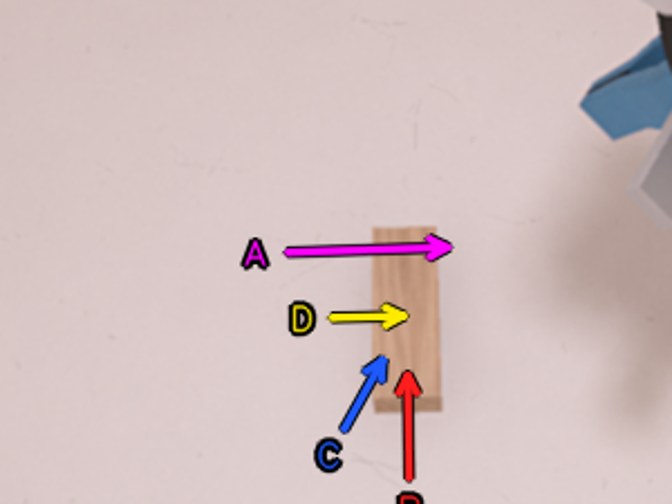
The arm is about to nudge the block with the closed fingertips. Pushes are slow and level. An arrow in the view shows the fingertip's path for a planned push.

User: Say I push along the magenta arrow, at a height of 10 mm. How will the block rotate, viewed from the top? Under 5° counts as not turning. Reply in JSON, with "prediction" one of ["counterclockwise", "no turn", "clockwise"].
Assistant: {"prediction": "clockwise"}
